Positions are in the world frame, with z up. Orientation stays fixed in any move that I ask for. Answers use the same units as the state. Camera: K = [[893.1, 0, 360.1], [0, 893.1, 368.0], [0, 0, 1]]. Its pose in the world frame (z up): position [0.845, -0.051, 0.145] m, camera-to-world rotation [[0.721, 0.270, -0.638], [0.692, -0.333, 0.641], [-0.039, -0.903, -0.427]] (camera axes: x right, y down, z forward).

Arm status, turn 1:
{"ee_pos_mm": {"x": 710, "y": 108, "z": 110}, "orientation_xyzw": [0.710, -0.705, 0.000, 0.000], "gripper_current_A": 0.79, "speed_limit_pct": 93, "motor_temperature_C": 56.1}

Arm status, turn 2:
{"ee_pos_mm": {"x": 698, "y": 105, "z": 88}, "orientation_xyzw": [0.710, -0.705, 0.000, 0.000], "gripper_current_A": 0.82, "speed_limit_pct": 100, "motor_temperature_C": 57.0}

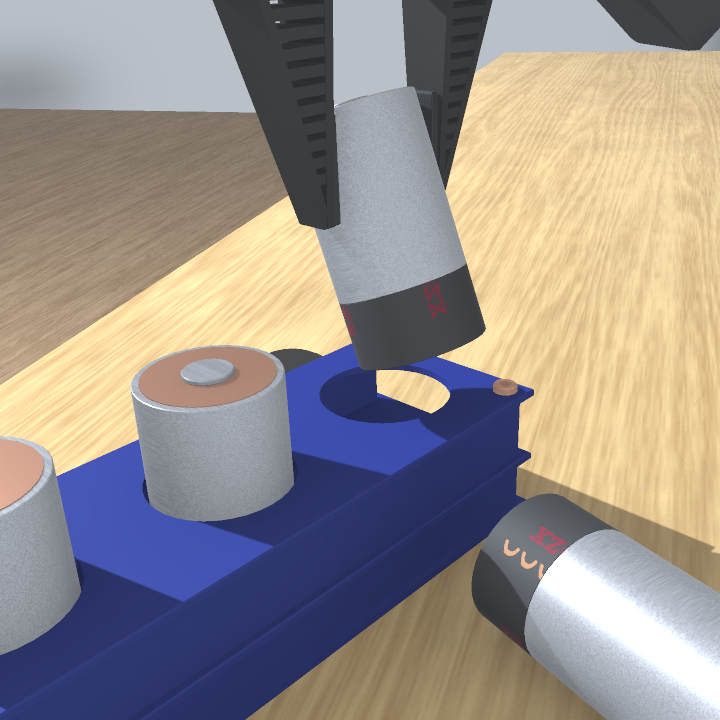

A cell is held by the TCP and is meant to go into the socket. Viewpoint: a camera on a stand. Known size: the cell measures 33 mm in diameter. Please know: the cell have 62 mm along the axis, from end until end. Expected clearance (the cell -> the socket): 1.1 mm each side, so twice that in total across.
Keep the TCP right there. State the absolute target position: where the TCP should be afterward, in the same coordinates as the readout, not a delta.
{"x": 698, "y": 105, "z": 88}

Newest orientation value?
[0.710, -0.705, 0.000, 0.000]

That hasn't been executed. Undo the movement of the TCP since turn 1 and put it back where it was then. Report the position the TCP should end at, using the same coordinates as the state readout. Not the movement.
{"x": 710, "y": 108, "z": 110}
